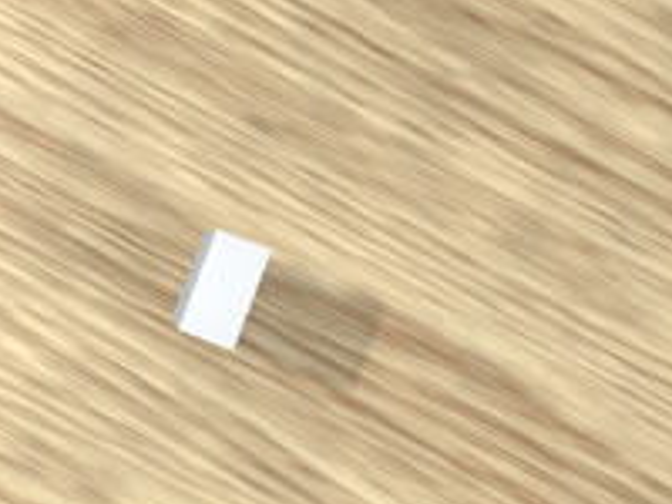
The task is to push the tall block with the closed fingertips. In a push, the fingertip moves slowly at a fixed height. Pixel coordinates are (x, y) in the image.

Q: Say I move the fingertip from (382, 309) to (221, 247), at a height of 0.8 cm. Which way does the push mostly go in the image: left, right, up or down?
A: left

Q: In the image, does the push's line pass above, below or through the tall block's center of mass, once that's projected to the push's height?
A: Above it

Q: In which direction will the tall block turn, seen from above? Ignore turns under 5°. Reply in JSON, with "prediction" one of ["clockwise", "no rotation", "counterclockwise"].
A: {"prediction": "counterclockwise"}
